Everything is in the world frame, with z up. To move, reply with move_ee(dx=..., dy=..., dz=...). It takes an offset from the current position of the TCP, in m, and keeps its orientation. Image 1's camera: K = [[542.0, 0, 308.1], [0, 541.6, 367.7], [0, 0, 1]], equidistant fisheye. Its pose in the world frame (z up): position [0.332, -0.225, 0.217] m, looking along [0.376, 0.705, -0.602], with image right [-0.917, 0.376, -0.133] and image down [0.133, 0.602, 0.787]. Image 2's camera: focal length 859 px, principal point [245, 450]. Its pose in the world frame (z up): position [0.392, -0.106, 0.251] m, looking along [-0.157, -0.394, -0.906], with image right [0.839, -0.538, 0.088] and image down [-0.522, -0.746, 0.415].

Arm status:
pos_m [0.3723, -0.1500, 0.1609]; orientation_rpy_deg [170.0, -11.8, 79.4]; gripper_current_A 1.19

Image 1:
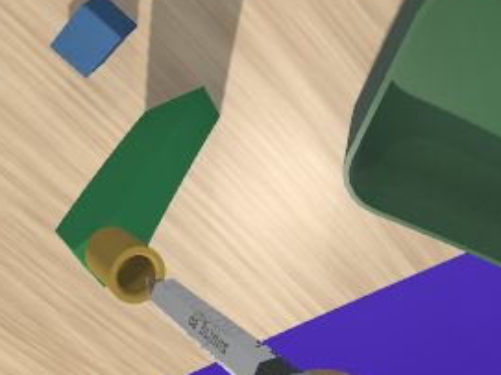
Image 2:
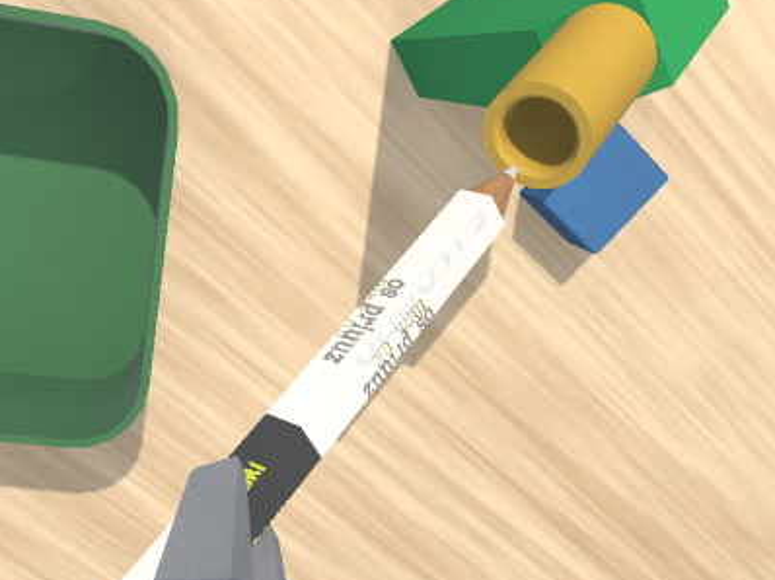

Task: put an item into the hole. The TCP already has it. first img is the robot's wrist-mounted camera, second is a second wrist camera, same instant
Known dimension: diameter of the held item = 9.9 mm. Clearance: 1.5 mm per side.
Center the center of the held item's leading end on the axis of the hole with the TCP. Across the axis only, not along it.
move_ee(dx=0.0004, dy=0.0010, dz=0.0004)
